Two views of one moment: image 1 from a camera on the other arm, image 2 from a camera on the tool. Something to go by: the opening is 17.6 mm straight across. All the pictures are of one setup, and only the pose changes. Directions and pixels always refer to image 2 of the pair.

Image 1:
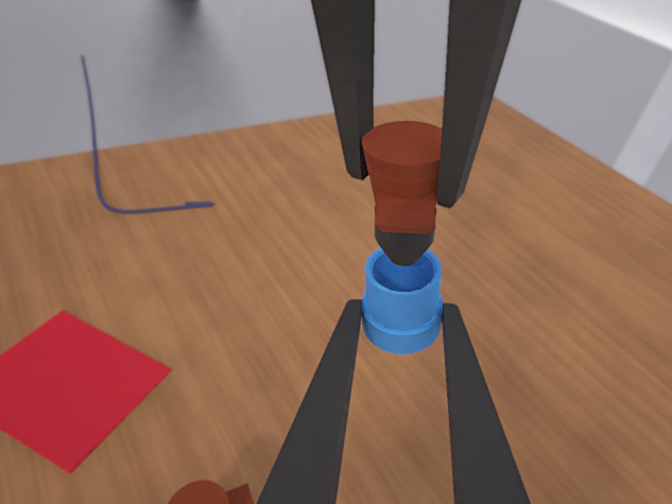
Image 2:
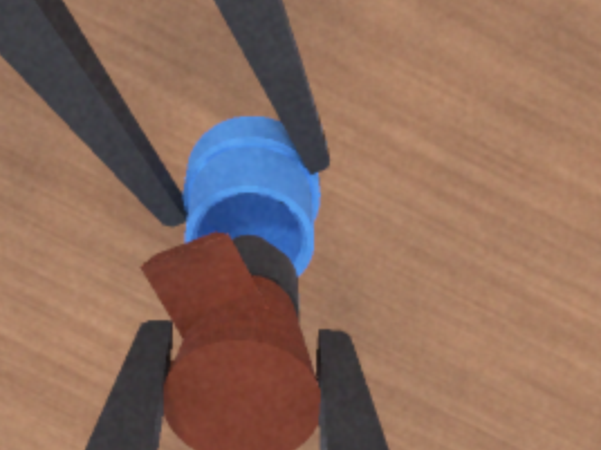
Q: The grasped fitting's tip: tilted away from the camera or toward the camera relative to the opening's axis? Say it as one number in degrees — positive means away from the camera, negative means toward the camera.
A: 0.0
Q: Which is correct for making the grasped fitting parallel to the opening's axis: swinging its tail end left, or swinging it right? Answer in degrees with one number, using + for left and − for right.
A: 0.0
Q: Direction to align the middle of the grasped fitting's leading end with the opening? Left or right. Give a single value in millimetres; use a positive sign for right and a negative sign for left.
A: 0

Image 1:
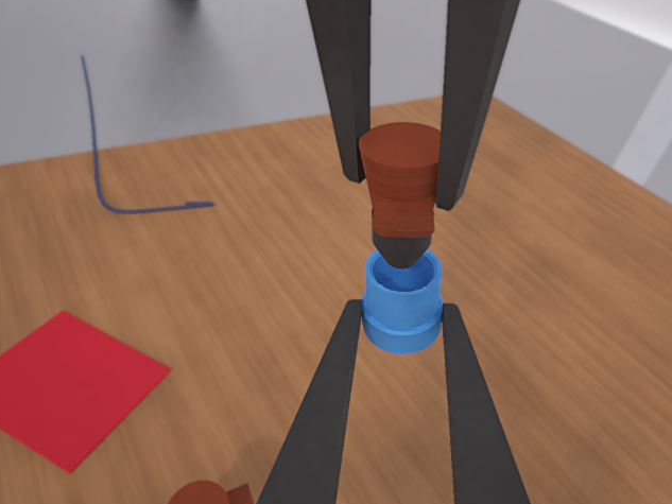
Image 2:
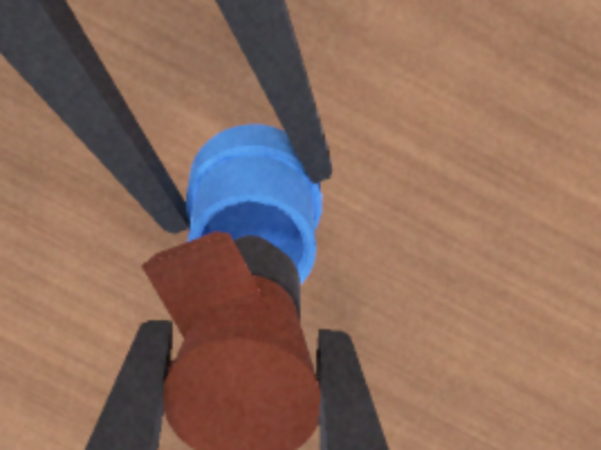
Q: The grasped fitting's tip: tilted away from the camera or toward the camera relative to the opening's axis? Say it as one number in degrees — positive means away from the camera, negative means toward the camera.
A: 0.3
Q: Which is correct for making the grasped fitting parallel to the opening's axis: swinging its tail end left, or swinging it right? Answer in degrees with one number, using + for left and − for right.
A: -0.5
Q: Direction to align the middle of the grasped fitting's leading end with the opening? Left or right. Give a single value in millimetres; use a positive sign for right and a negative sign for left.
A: 0

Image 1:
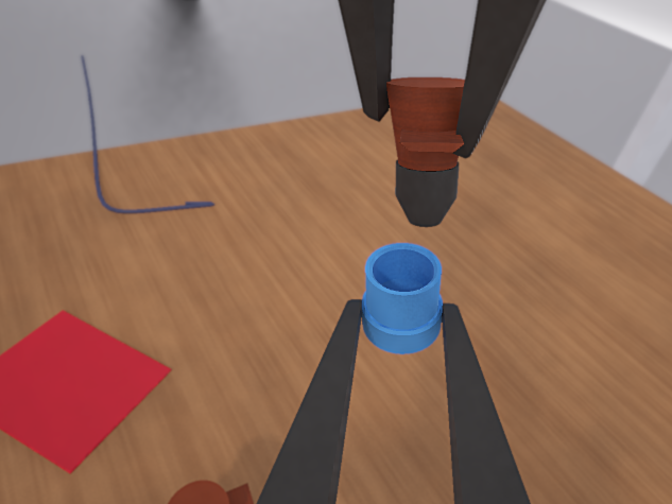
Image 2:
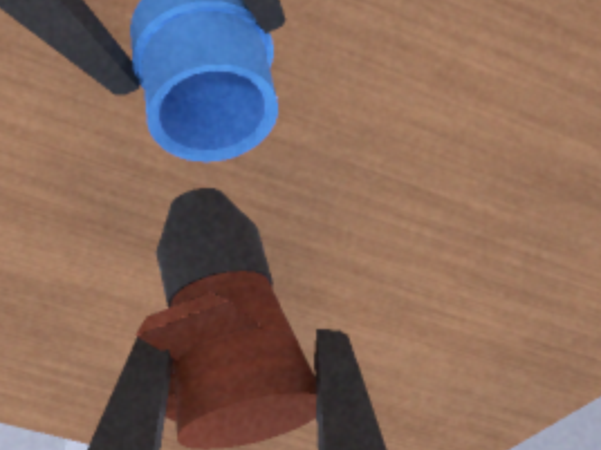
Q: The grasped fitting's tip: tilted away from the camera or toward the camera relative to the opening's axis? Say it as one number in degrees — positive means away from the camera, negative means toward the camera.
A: -13.9
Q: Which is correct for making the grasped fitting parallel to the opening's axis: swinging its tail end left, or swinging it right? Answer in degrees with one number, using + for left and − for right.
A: 5.3
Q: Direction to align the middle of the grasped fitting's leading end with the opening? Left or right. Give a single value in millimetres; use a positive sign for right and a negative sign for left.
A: 4

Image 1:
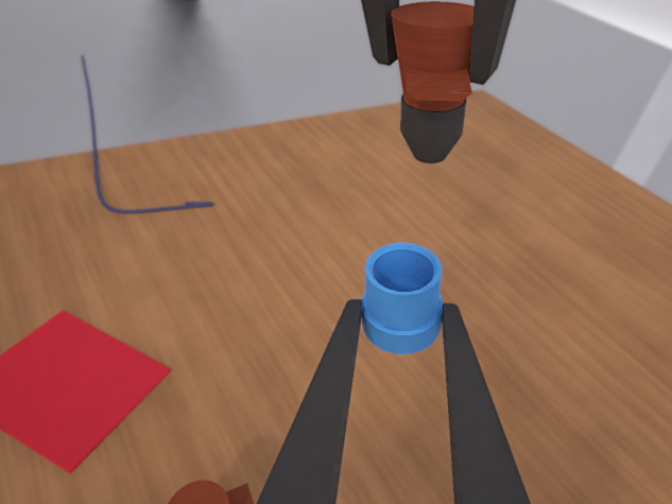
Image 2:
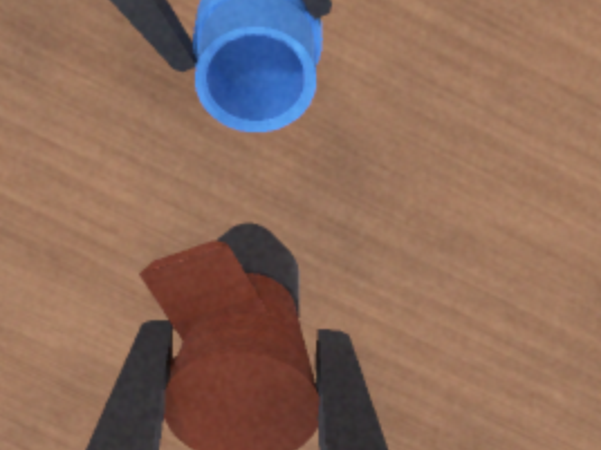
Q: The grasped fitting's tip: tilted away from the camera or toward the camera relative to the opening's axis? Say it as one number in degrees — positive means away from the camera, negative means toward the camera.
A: 0.0
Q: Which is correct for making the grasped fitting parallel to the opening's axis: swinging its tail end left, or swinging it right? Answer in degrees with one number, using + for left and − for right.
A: 0.0

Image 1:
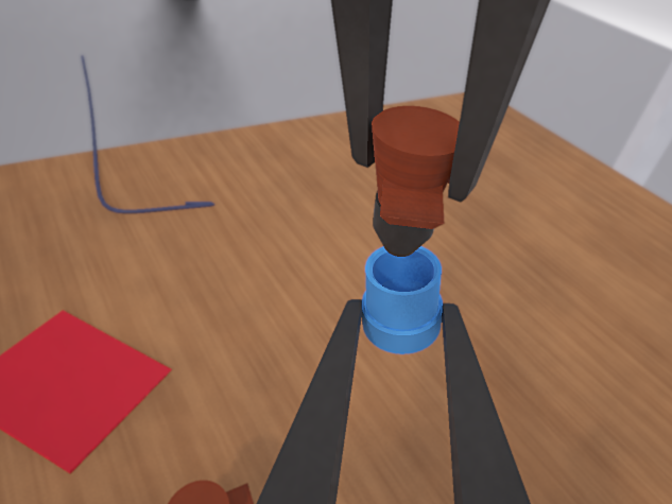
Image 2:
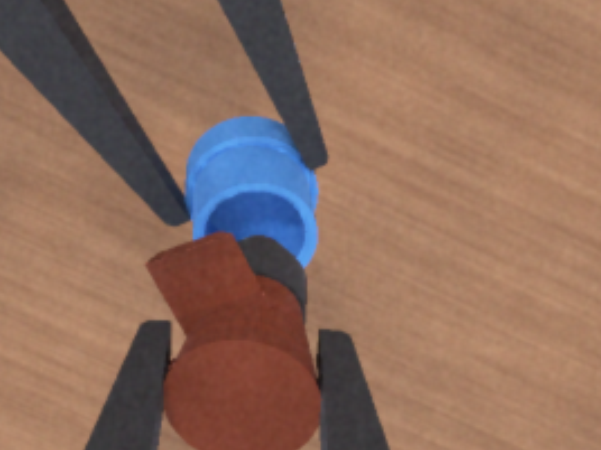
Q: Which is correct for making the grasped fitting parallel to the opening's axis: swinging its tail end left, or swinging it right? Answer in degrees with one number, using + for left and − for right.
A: -6.7
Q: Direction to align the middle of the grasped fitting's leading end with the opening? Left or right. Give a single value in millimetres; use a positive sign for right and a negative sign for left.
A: 0
